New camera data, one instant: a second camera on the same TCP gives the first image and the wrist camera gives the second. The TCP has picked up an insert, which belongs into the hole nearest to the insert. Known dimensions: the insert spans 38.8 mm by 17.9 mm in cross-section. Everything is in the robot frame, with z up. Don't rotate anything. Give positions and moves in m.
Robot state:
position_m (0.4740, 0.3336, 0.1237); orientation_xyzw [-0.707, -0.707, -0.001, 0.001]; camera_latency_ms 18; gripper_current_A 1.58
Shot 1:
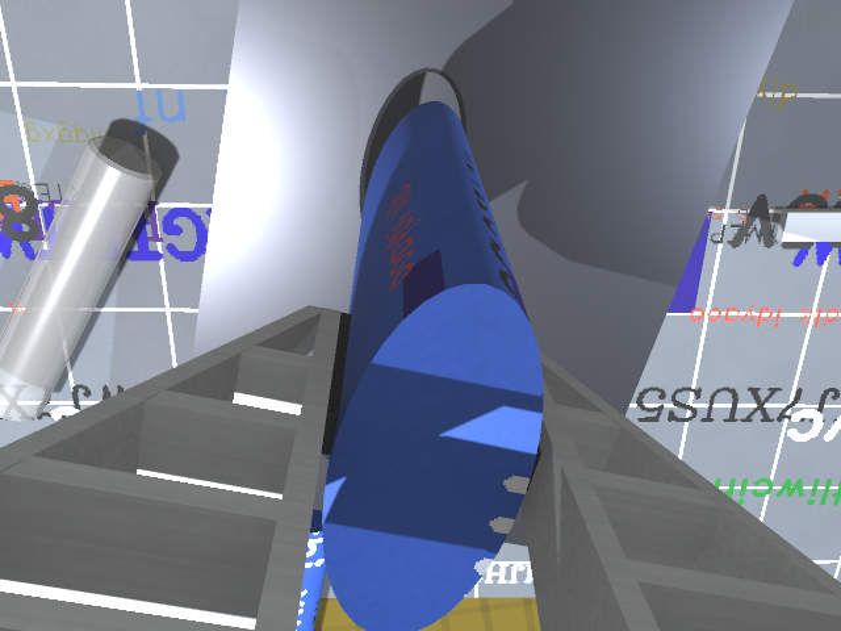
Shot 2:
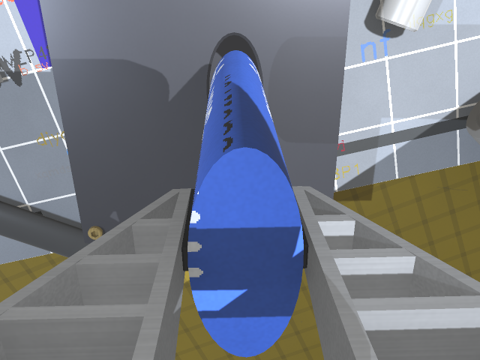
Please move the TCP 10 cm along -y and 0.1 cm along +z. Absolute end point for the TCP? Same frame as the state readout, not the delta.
(0.4740, 0.2336, 0.1247)
